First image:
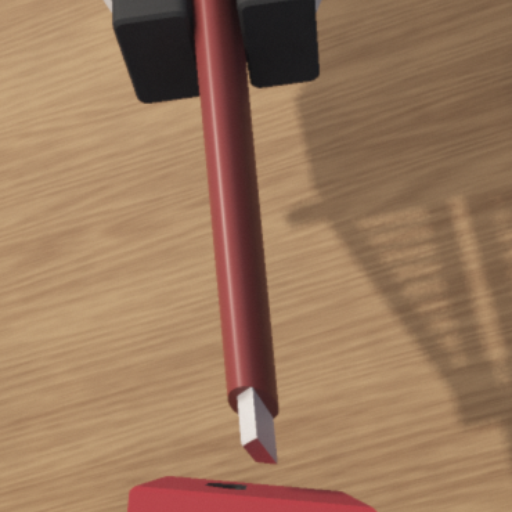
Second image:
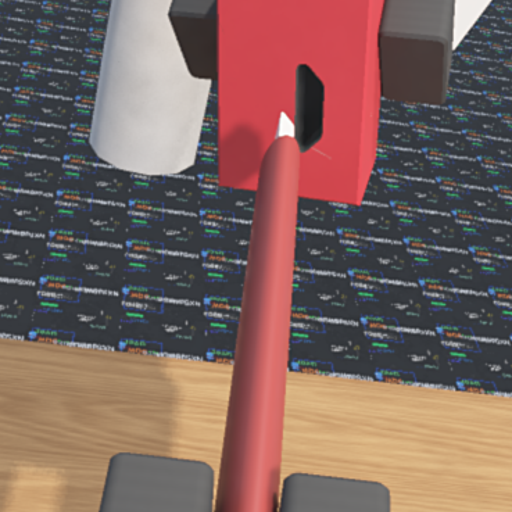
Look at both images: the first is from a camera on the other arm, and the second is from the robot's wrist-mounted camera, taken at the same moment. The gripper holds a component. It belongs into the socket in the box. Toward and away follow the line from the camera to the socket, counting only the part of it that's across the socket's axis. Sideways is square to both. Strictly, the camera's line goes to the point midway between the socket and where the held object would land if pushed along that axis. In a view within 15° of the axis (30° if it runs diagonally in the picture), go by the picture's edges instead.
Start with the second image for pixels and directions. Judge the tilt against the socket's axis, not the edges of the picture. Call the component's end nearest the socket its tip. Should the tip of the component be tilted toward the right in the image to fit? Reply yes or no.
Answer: yes
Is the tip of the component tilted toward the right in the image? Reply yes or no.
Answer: no
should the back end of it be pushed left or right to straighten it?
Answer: left
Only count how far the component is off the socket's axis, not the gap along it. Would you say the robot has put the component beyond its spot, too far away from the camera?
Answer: Yes
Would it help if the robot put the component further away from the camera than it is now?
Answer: No
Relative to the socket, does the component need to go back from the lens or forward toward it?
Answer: Forward toward the lens, 4.8 mm.
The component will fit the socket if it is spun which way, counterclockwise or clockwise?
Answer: counterclockwise
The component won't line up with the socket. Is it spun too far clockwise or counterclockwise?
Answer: It's spun 12° too far clockwise.
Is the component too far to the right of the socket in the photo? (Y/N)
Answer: N
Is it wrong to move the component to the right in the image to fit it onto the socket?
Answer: No
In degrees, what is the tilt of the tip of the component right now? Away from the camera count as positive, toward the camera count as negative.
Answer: -11°
